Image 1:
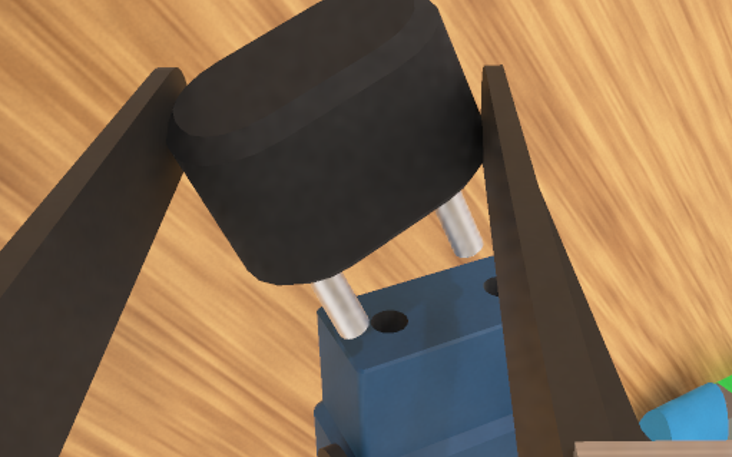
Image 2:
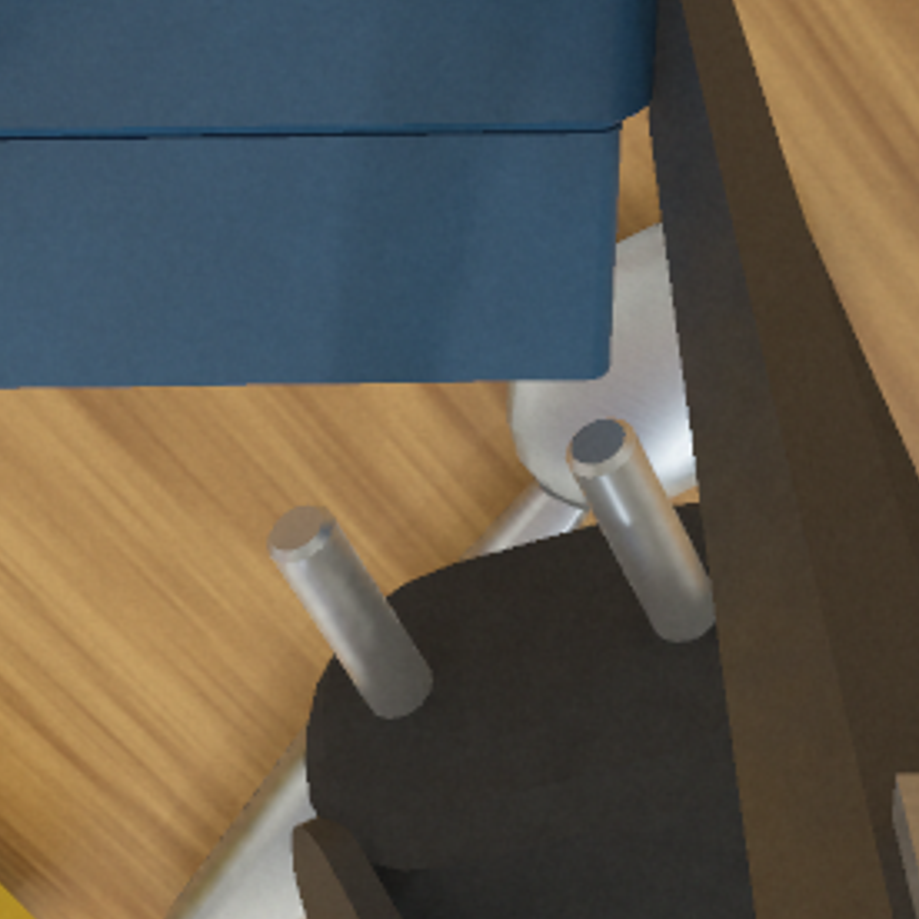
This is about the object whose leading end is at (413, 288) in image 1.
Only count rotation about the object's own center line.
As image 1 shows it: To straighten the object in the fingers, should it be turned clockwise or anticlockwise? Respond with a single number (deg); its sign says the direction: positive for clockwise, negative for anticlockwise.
29
